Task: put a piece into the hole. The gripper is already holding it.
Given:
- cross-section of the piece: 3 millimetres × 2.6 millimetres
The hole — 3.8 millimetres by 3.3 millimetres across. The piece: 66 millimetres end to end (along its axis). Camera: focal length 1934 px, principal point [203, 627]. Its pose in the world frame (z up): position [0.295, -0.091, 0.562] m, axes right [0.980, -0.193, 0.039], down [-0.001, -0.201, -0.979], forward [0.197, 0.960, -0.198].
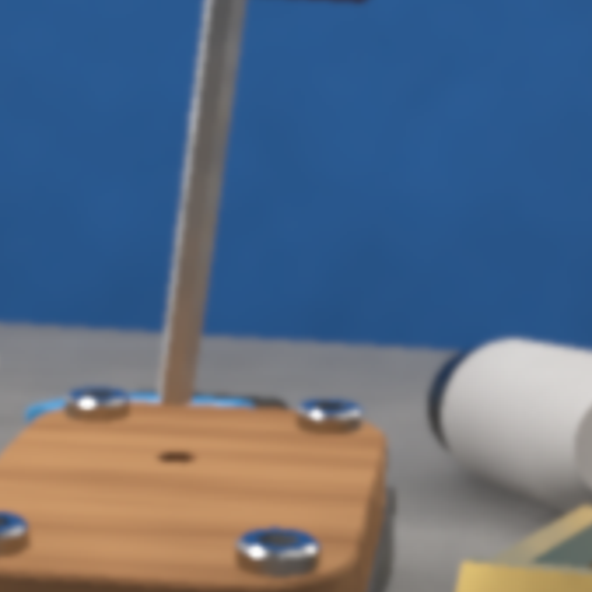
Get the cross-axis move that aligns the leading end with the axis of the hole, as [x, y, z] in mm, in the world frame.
[0.6, 1.6, 0.3]
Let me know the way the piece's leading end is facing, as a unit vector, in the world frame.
[-0.01, 0.40, -0.92]
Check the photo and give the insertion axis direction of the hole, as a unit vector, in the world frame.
[0.06, 0.16, -0.99]
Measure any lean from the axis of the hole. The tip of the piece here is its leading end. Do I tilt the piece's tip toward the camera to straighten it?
Yes.
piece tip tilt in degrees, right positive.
-6.2
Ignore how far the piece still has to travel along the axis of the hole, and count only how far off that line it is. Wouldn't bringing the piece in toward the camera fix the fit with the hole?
No
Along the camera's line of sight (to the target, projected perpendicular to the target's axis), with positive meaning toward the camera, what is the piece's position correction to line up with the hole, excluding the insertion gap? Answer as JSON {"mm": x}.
{"mm": -2}
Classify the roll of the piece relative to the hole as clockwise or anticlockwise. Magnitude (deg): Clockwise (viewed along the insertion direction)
Can't tell exactly from this view: probably between 32.0° clockwise and 13.0° anticlockwise. A closer look or another angle would help.
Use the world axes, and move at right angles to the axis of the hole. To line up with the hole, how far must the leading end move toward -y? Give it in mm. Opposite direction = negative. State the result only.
-2
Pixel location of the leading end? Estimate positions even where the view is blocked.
[174, 399]
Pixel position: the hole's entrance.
[177, 457]
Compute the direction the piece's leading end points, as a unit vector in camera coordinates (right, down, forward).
[-0.12, 0.82, 0.56]
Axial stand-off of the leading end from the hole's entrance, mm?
5 mm
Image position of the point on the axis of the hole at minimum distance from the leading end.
[177, 394]
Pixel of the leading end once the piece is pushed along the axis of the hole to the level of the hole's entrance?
[173, 462]
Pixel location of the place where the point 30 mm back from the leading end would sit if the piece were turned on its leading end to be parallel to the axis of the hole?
[177, 20]
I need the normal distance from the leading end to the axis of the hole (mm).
2 mm
